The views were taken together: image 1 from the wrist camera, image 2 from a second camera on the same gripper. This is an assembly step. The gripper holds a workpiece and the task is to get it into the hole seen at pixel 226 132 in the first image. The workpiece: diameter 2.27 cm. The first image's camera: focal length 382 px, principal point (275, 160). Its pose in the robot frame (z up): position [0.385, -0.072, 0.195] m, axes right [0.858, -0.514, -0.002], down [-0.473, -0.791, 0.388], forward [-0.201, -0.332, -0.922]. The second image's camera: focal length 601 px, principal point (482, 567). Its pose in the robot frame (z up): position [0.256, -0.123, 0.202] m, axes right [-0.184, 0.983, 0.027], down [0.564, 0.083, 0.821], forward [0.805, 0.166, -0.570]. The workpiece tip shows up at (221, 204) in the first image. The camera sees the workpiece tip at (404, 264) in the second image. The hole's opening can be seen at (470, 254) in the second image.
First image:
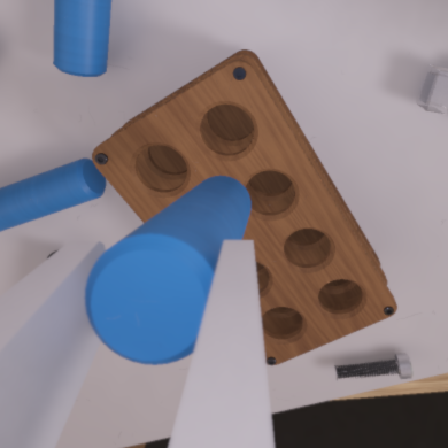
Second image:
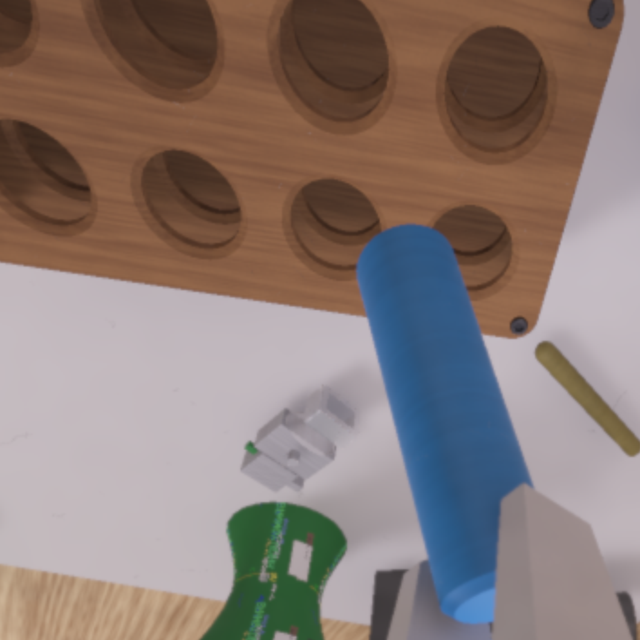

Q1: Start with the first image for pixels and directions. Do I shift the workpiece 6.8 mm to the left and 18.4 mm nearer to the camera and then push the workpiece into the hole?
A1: No. Swing the workpiece's tail end 6° to the right and 17° further from the camera, pivoting on its tip. Then make that move, and slide it straight in.
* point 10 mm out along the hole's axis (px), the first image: (223, 139)
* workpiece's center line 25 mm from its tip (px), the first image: (210, 219)
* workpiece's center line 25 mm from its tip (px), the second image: (429, 347)
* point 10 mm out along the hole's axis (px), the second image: (470, 274)
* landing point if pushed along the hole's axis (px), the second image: (410, 205)
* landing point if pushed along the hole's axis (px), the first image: (229, 173)
